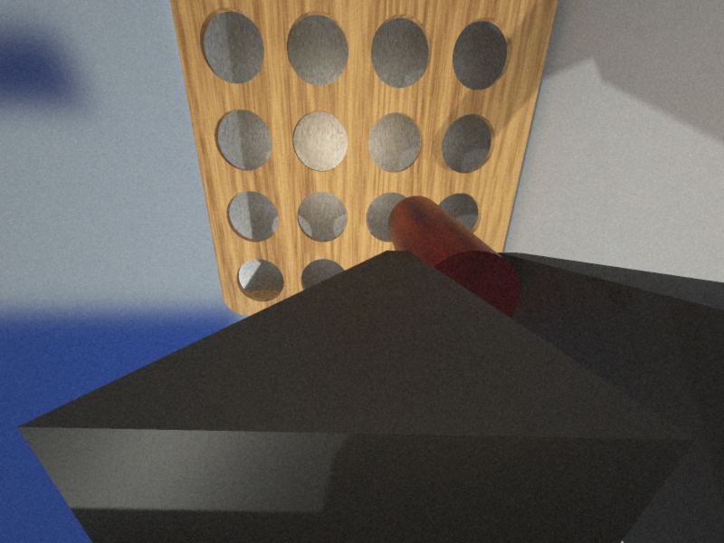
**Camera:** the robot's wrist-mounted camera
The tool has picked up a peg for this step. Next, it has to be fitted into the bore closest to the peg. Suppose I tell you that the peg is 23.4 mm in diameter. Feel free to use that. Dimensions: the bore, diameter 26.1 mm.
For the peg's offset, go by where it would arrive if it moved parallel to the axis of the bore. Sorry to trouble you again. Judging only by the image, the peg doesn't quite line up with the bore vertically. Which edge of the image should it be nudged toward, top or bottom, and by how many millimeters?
Bottom, 3.9 mm
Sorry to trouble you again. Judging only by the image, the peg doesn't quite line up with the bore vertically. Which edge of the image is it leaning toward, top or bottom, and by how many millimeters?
Top, 3.9 mm
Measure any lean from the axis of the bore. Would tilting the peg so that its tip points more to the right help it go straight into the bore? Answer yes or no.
no
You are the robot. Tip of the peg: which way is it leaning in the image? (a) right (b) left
a
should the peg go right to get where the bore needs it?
no
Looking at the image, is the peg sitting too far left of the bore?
No
